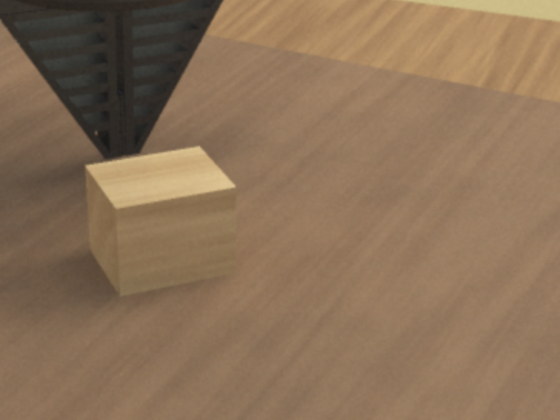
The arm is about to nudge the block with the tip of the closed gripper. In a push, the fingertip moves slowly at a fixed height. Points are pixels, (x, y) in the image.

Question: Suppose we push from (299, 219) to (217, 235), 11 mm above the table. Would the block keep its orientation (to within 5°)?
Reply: No.
